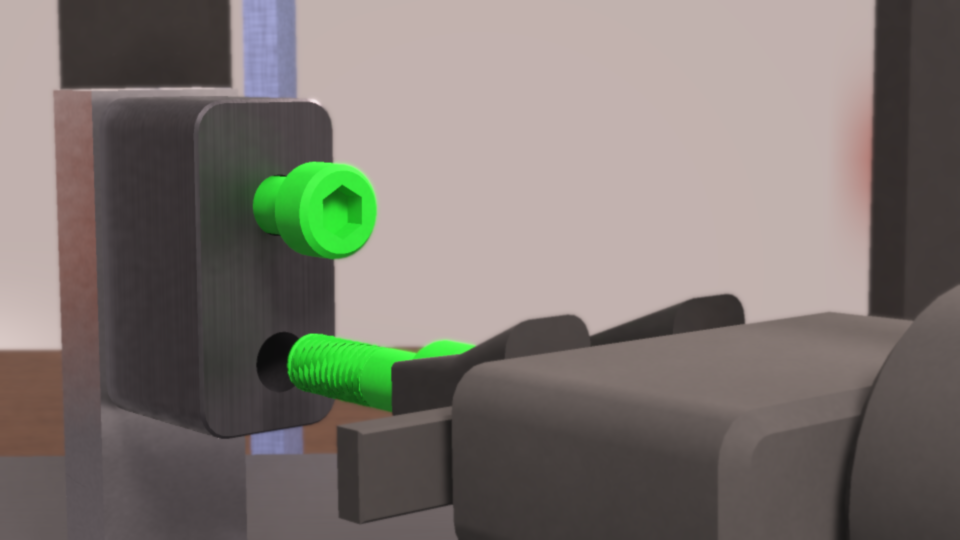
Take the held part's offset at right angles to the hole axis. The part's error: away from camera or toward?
Toward the camera.
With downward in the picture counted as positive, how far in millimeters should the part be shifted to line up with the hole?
+1.2 mm
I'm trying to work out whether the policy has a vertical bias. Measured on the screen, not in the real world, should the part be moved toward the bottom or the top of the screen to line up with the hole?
Bottom
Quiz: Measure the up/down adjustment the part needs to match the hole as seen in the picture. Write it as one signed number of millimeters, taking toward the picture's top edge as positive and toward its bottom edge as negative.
-1.2 mm
